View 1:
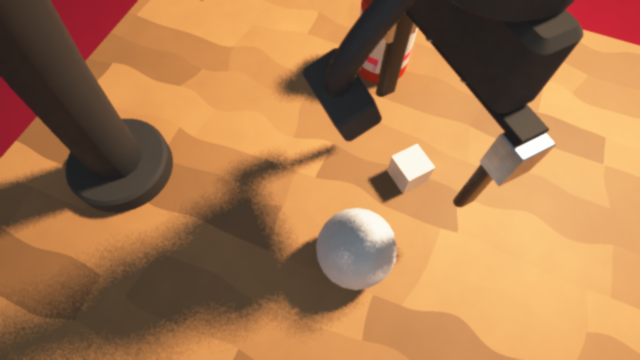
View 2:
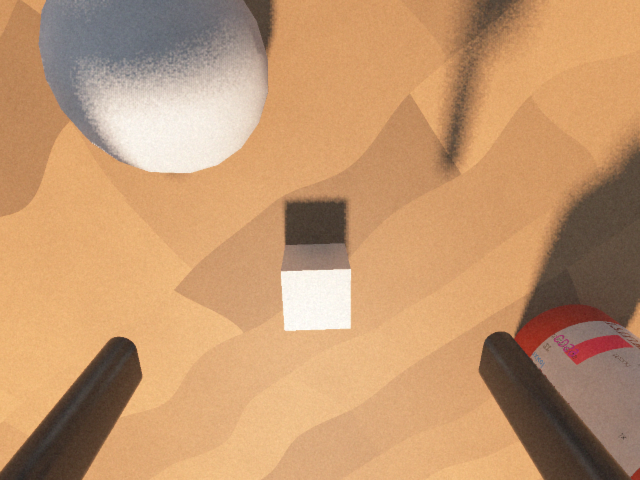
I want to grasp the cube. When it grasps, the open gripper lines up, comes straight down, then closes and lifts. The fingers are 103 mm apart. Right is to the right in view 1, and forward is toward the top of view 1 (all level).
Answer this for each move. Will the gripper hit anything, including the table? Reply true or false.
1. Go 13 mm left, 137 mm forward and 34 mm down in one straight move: true
